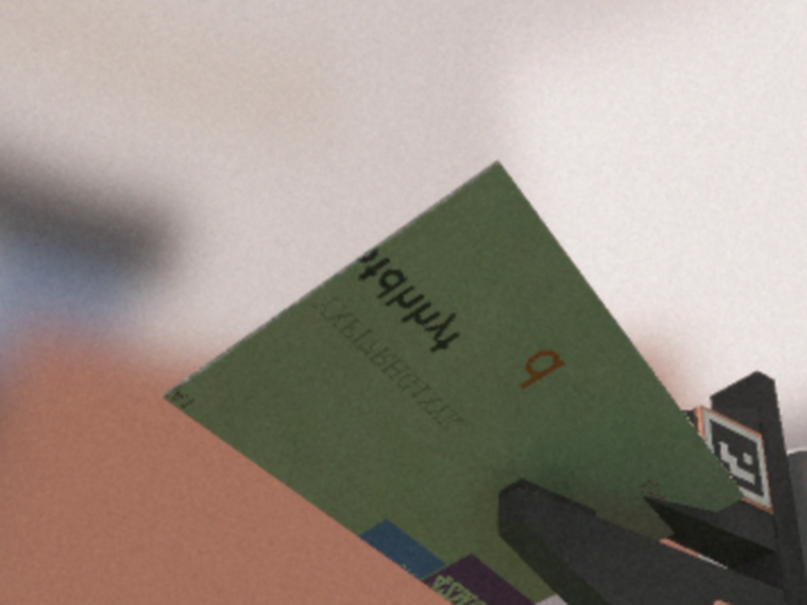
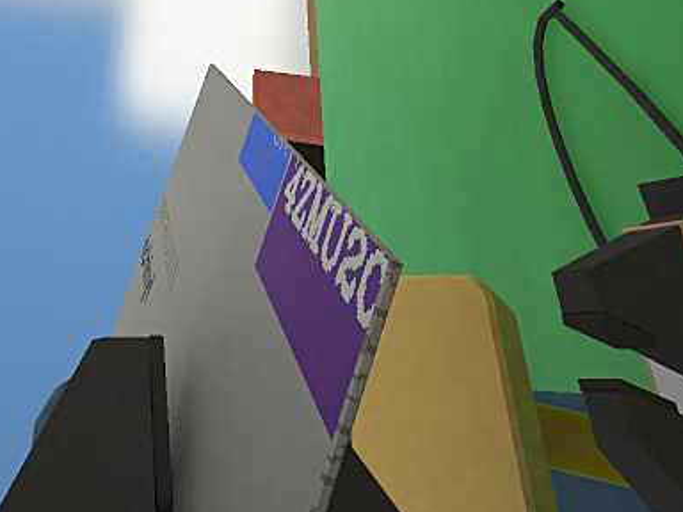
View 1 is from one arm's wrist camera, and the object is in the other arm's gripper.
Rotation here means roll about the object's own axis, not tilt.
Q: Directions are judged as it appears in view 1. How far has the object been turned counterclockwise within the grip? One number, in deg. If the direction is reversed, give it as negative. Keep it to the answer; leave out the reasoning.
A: 21.3

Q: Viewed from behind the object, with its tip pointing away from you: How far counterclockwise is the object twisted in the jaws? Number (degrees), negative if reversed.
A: -21.3
